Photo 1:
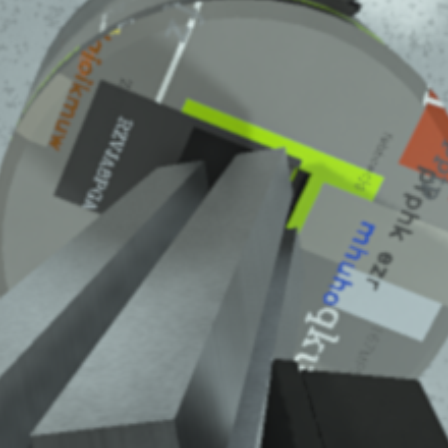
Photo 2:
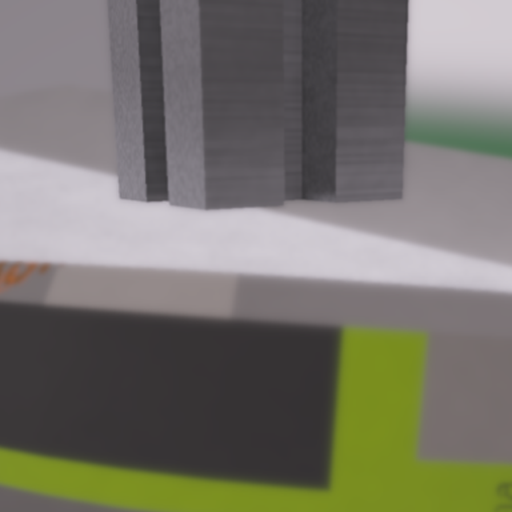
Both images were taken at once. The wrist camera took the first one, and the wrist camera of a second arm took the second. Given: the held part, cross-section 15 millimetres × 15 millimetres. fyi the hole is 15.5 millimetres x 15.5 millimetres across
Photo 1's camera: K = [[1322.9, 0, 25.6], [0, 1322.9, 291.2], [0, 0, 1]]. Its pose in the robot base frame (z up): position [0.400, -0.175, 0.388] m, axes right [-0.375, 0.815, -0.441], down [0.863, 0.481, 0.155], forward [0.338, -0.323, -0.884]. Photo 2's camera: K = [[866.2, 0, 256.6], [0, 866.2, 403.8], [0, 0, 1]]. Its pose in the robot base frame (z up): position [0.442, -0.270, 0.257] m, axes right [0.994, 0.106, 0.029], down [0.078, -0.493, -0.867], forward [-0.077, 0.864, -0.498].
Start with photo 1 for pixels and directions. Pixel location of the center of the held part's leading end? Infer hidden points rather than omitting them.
(230, 220)
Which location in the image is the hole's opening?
(226, 207)
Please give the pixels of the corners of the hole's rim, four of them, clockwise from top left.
(193, 125), (312, 173), (258, 285), (143, 239)
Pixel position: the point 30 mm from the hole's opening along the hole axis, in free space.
(245, 288)
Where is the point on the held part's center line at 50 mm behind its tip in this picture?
(183, 309)
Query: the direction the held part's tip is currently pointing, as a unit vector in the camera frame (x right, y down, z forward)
[0.22, -0.20, 0.95]
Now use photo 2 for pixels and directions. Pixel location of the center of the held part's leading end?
(254, 199)
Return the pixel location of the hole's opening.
(250, 286)
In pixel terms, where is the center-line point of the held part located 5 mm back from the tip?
(253, 126)
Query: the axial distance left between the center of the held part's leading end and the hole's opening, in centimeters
0.62 cm
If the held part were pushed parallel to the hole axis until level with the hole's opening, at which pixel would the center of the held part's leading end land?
(248, 286)
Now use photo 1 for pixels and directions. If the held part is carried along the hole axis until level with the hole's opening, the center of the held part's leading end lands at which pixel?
(227, 205)
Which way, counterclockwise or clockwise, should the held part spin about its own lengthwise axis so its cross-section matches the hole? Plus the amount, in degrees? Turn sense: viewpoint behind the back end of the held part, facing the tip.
clockwise, 33 deg
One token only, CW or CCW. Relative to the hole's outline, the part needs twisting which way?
CW
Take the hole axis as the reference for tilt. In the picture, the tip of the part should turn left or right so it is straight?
left
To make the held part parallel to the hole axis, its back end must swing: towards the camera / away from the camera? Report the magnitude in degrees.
away, 10 deg
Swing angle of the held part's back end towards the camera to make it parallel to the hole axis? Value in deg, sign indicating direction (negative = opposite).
-10
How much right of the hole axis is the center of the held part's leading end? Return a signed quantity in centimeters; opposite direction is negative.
0.01
